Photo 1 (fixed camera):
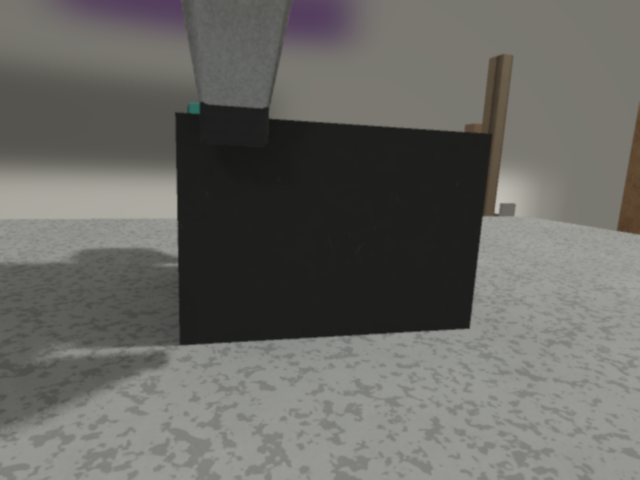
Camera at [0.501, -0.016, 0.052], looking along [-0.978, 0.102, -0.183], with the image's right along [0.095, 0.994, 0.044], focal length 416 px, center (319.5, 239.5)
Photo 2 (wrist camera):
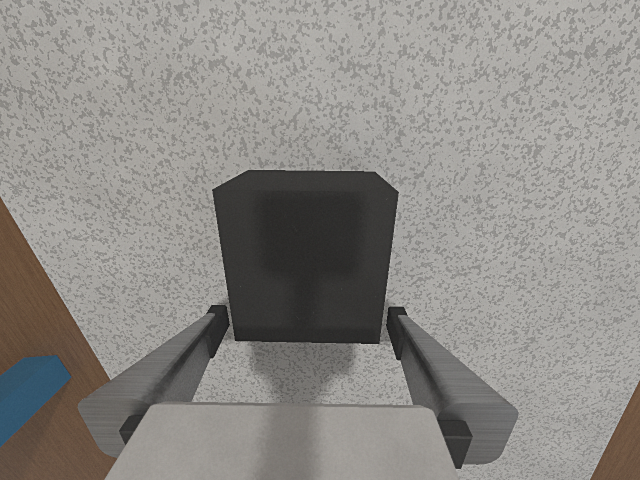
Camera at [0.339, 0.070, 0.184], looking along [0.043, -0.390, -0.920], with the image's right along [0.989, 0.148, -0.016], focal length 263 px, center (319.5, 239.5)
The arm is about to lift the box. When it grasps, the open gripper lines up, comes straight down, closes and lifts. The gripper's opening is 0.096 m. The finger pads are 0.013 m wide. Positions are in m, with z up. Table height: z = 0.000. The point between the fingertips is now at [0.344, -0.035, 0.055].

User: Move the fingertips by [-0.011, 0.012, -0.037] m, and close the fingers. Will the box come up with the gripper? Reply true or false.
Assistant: false

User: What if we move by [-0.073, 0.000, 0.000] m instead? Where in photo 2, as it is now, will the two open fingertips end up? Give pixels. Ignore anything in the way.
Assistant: [105, 299] and [266, 300]

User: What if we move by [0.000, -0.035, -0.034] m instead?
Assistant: [242, 322] and [366, 323]

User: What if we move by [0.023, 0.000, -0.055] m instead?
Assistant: [279, 273] and [399, 274]

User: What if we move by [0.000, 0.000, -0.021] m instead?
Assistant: [238, 295] and [380, 296]

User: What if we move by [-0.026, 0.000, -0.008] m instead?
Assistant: [191, 301] and [342, 302]

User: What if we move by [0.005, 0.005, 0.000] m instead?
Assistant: [236, 309] and [396, 310]

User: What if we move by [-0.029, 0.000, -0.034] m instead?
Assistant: [204, 279] and [337, 280]
